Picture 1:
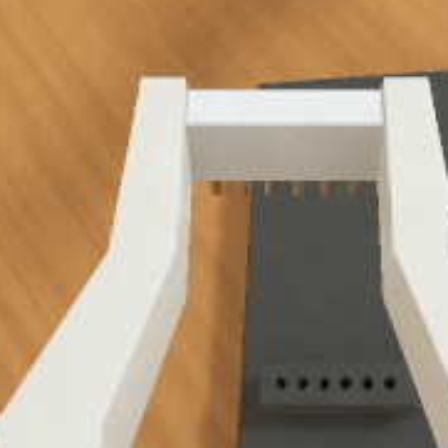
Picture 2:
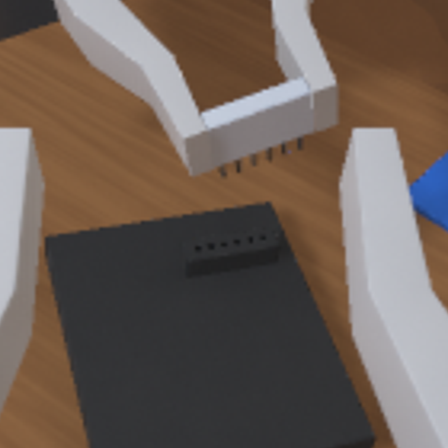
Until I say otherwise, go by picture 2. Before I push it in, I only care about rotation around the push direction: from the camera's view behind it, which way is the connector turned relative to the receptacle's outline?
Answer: Counterclockwise
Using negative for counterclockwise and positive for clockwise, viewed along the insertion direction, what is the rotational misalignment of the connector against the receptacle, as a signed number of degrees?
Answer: -3°
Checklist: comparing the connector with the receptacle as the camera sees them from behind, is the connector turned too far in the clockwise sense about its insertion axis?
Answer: No
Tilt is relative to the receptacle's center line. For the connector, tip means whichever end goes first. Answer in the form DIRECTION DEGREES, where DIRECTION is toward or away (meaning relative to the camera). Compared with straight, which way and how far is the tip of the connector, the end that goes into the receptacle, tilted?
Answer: away 13
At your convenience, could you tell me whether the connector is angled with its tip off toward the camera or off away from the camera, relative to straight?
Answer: Away
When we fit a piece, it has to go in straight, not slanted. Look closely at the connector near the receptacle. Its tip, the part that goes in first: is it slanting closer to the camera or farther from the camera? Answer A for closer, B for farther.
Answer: B
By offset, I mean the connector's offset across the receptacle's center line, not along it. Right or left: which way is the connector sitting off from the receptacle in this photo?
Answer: right
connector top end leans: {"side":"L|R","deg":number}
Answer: {"side":"L","deg":9}
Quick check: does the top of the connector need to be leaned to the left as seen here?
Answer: No.
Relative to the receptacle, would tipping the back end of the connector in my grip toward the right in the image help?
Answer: Yes
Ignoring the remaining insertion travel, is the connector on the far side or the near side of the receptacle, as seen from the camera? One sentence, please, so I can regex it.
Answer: It is on the near side.
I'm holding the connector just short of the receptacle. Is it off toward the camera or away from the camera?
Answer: It's off toward the camera.
